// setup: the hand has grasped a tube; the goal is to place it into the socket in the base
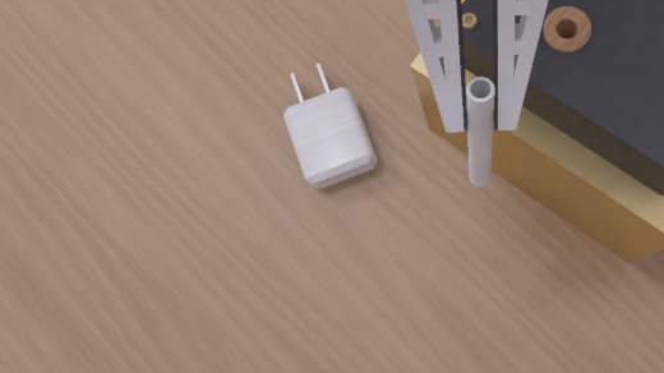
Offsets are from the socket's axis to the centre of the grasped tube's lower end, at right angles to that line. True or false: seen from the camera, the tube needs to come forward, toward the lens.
False
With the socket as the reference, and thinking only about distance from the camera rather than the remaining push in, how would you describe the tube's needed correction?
Further from the camera
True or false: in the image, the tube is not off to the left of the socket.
False
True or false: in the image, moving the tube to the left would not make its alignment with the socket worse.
False
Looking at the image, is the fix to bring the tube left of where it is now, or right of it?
The fix is to bring it right.
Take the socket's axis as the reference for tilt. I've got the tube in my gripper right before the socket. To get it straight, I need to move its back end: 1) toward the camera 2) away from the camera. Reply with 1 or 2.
1
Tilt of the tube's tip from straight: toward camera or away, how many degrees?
Toward, 7°
